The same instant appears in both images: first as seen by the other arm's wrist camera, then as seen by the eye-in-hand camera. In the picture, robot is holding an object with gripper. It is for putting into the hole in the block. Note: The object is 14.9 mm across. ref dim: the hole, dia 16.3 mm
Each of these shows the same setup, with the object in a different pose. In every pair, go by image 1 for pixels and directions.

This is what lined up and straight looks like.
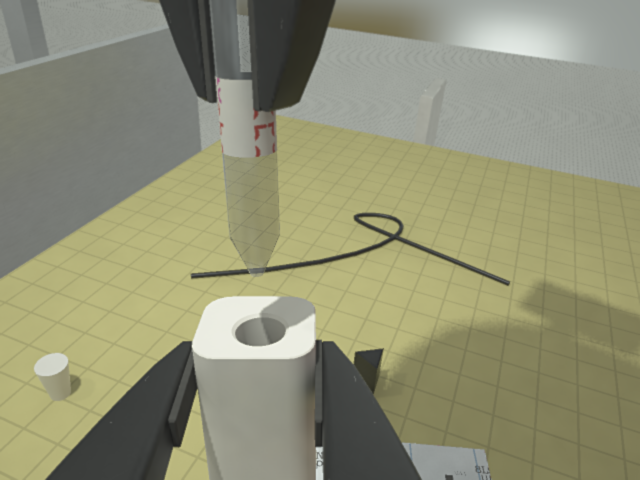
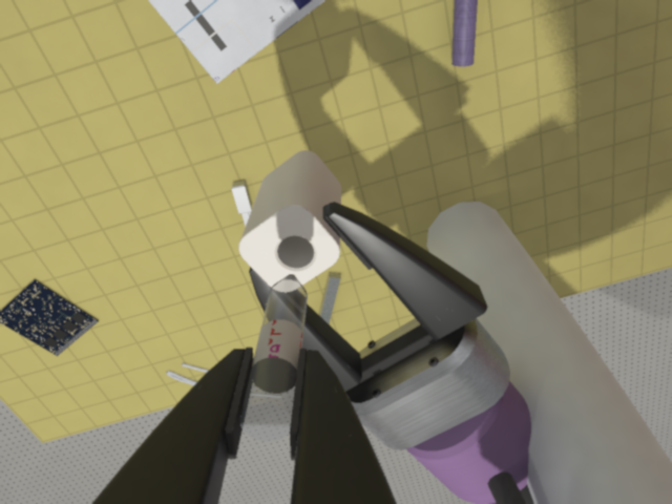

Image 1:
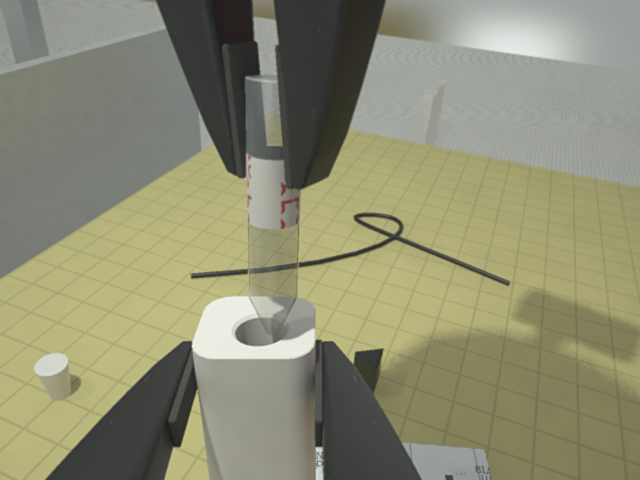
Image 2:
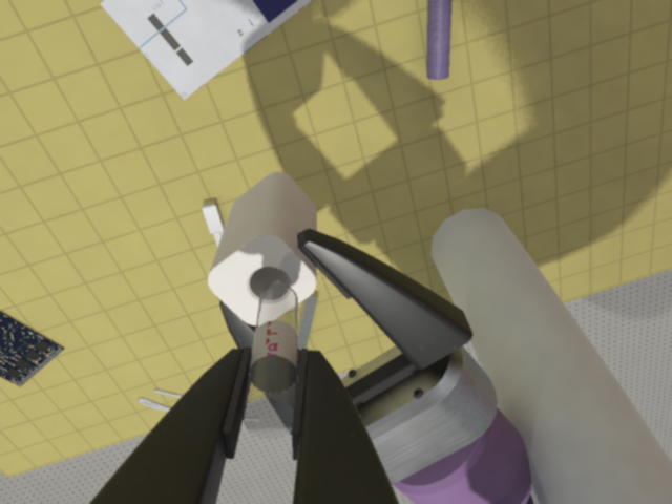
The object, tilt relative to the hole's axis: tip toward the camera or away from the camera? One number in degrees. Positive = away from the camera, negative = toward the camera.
-0.6

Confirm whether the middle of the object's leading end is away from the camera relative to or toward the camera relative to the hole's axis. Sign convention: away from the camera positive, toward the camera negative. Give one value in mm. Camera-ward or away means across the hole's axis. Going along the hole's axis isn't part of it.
-2.5
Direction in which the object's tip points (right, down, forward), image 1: [-0.05, 0.91, 0.41]

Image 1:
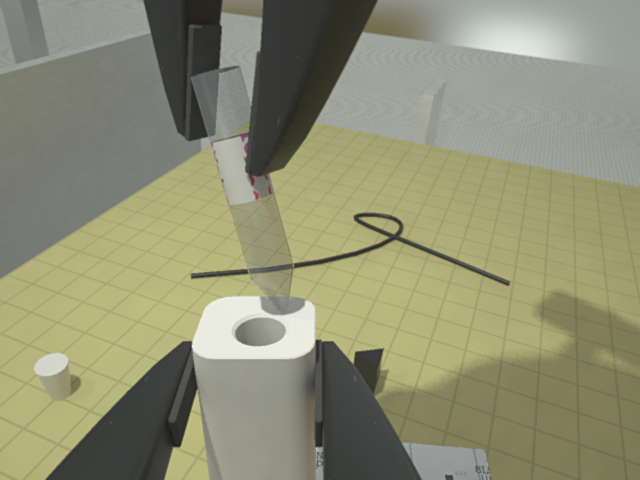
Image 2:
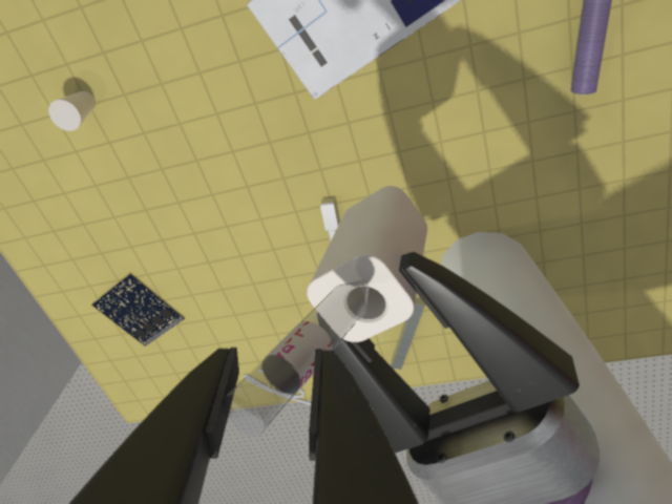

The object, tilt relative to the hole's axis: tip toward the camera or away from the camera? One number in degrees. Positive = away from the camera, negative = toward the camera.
-11.1

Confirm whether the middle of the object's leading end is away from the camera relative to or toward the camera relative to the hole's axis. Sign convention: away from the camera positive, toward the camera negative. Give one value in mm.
+8.2
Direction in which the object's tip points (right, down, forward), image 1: [0.24, 0.94, 0.26]

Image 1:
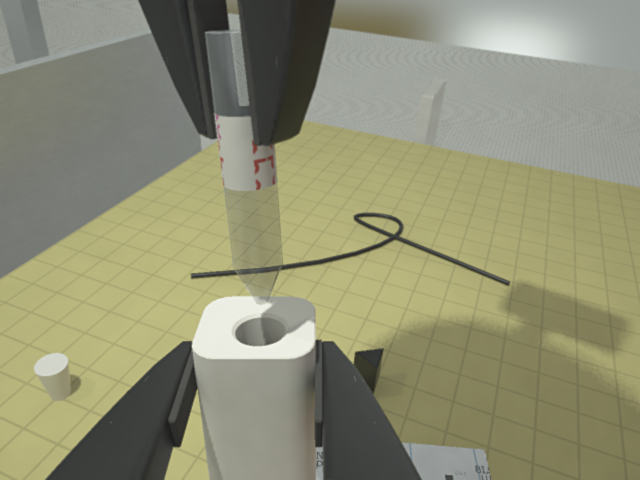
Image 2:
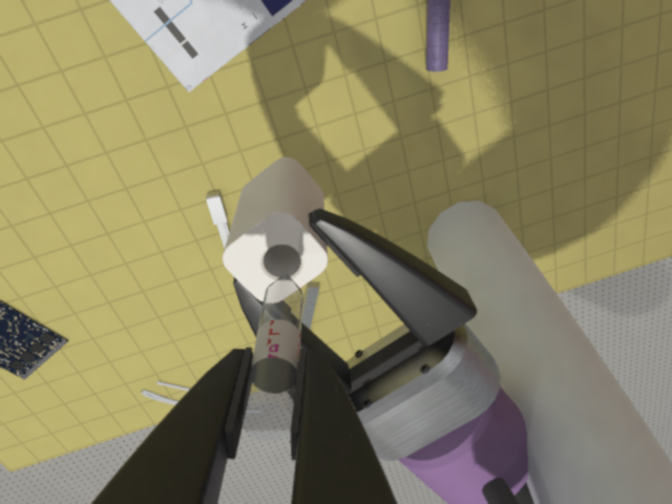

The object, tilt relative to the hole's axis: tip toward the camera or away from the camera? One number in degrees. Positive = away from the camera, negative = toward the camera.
-0.6

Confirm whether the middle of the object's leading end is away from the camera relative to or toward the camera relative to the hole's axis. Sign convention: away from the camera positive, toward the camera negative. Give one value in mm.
-2.0
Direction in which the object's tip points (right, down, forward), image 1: [0.03, 0.91, 0.42]

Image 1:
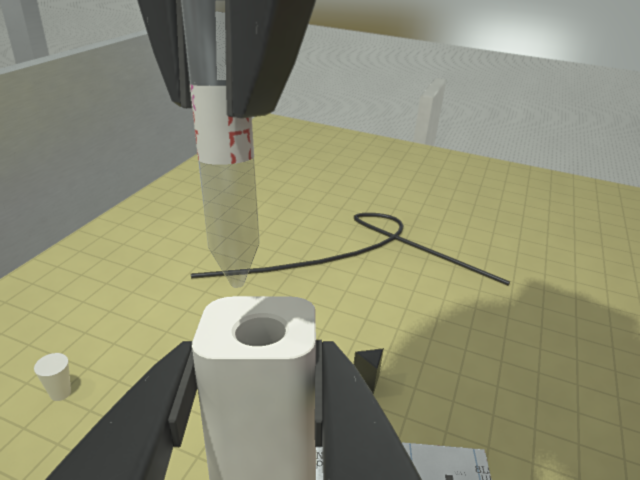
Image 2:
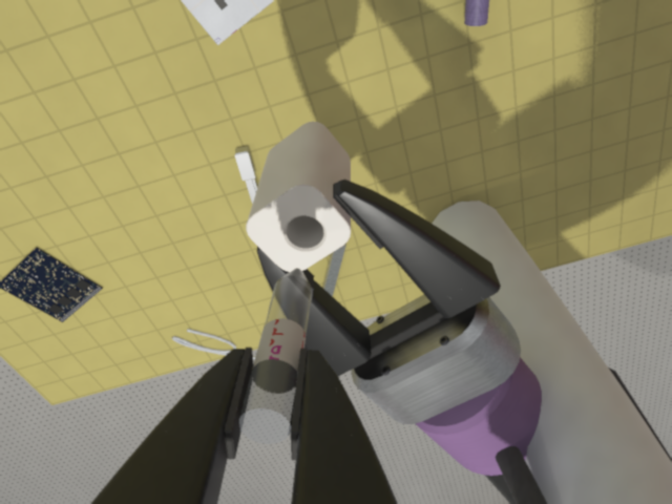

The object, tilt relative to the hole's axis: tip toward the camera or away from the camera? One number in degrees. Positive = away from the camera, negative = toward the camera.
-2.7

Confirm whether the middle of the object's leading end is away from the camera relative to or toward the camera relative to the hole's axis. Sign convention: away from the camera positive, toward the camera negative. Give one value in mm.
-3.0
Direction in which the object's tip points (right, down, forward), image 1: [0.02, 0.92, 0.39]
